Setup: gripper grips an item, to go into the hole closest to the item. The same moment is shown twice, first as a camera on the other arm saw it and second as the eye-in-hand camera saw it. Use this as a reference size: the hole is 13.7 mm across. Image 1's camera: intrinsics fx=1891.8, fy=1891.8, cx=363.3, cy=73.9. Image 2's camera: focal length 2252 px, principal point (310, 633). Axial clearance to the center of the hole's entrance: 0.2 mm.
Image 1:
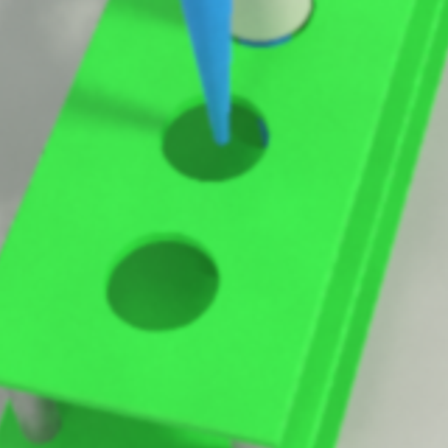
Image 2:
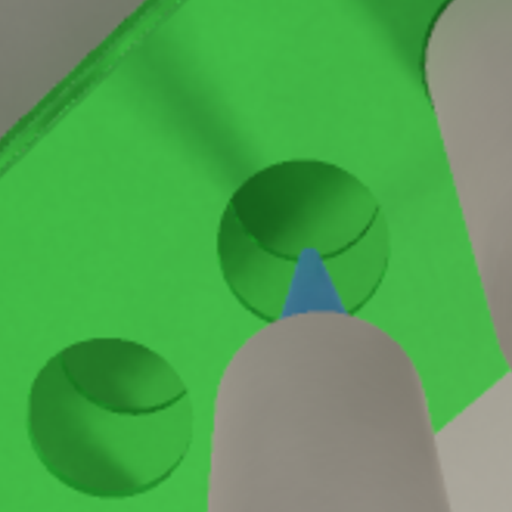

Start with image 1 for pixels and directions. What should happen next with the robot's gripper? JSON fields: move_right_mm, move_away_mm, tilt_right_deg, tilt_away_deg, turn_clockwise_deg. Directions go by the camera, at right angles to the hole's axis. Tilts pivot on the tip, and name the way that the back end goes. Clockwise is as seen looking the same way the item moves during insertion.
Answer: {"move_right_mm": -0.8, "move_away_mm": 0.6, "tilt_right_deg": -1, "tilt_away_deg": -1, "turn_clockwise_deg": 0}

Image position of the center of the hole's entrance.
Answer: (214, 136)

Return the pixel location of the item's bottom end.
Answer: (221, 138)

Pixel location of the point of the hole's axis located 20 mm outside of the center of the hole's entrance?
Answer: (201, 38)

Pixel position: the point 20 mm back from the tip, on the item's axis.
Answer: (210, 38)

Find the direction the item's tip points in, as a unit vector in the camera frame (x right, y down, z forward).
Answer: [0.00, 0.61, 0.79]

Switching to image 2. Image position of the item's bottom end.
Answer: (309, 257)

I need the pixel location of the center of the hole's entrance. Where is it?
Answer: (303, 246)

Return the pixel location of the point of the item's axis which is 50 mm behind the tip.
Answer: (323, 448)

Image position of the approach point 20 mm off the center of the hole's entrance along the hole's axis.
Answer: (301, 310)

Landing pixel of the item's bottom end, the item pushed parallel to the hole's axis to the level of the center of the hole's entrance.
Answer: (309, 257)

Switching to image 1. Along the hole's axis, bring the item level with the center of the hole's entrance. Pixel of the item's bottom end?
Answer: (221, 139)

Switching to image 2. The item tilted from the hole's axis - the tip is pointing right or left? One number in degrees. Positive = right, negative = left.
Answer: -1
